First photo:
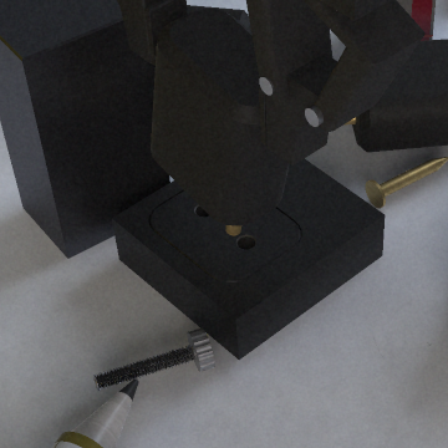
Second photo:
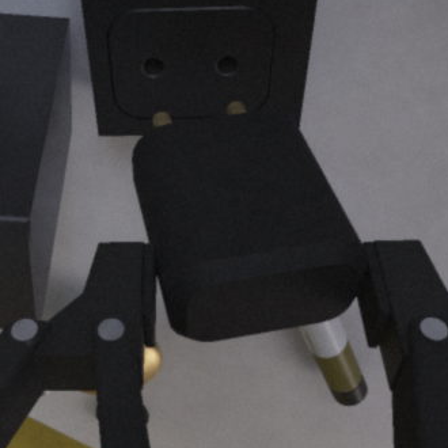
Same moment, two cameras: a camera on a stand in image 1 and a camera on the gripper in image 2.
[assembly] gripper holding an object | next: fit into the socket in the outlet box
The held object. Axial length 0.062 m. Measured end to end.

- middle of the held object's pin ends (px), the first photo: (211, 209)
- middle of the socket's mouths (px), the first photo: (225, 225)
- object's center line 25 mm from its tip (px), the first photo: (219, 153)
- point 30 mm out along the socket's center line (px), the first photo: (218, 150)
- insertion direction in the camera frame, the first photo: [-0.03, 0.66, 0.75]
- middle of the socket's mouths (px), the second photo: (190, 66)
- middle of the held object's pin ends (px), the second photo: (197, 112)
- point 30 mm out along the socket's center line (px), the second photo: (192, 142)
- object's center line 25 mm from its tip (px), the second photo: (223, 177)
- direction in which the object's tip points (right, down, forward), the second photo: [-0.18, -0.70, 0.69]
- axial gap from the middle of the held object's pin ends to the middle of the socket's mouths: 11.8 mm
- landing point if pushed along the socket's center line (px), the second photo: (196, 84)
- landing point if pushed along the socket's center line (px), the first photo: (214, 237)
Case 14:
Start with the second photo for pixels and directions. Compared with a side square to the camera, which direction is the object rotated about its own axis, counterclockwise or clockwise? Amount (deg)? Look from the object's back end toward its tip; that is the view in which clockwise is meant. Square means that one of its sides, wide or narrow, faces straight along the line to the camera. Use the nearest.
18° clockwise
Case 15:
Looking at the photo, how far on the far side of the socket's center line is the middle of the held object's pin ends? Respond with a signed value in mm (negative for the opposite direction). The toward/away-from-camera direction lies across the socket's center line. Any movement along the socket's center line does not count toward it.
5.7
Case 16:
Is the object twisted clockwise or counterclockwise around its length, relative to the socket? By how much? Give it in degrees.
1° clockwise
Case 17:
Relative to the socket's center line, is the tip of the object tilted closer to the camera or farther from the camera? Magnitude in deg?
1° farther
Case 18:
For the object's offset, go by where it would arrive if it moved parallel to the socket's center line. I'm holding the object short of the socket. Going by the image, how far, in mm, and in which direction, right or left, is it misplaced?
1.5 mm, right
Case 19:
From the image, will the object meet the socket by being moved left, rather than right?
Yes
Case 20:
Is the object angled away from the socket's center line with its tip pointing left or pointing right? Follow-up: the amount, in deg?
12° left
